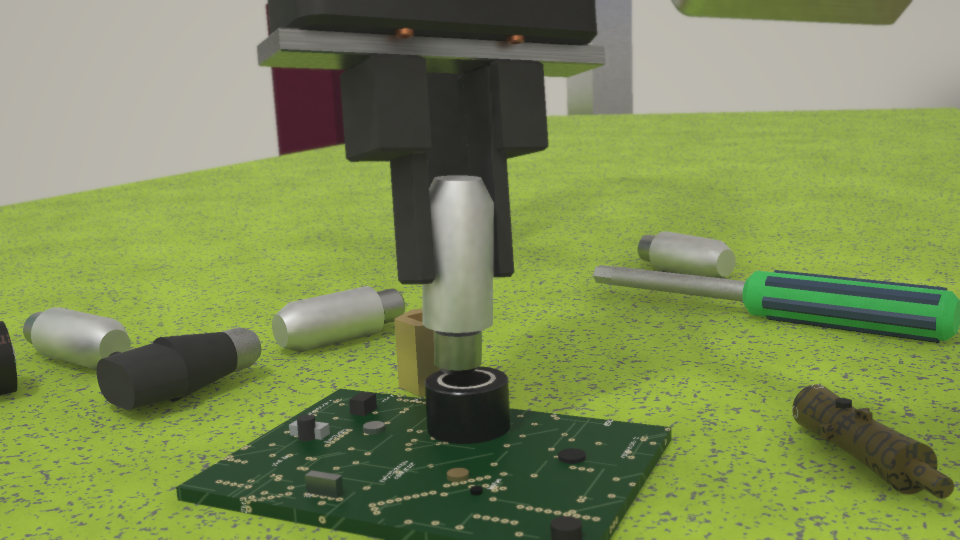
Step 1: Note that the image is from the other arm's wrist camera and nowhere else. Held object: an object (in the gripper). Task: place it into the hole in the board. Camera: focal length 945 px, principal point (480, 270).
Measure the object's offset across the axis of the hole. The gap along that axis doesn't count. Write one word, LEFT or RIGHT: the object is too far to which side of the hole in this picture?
LEFT
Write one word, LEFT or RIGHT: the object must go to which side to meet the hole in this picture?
RIGHT
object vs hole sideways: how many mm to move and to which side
2.3 mm, right
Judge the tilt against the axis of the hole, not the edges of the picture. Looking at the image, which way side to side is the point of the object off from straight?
Left
